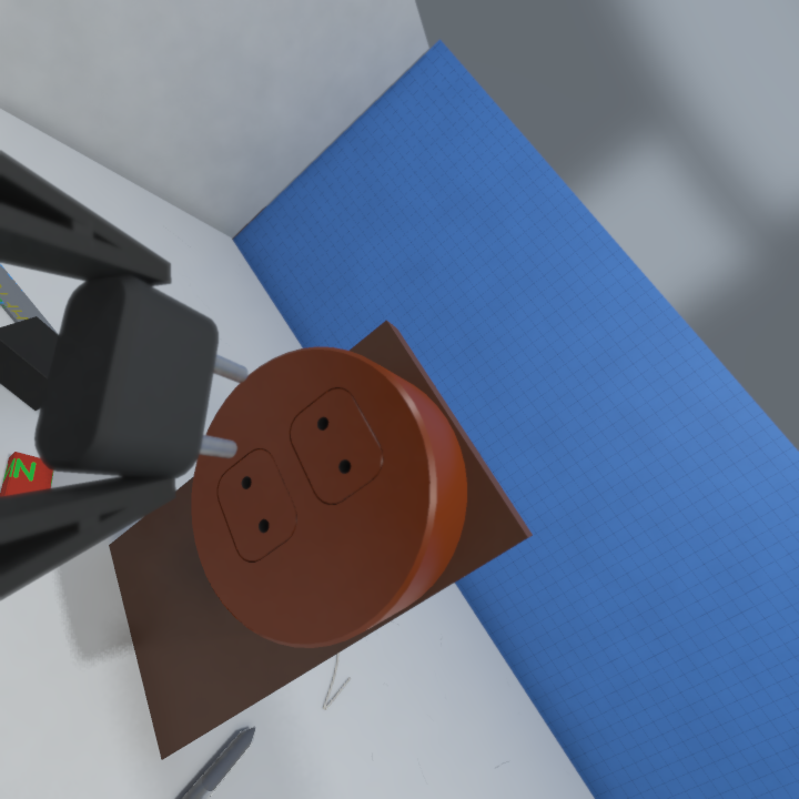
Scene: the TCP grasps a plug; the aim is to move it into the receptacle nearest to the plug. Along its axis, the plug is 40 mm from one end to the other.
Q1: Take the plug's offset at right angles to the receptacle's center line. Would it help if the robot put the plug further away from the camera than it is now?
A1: Yes
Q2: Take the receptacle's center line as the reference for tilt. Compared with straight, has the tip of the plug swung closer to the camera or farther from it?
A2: farther
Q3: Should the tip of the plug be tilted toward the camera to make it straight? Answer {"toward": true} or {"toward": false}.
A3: {"toward": true}
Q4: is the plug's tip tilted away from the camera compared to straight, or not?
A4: yes
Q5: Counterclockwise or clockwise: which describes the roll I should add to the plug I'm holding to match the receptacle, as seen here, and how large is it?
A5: Counterclockwise, 35°.
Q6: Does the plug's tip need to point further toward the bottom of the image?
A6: No
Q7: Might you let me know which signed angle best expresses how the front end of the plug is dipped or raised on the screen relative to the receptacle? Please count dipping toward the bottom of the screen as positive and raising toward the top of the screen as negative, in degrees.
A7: +2°
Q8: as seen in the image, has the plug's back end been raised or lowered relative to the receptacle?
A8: it's been raised.
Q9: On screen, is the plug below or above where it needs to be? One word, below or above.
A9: above
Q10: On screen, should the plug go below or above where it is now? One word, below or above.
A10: below
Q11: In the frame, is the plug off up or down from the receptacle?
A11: up
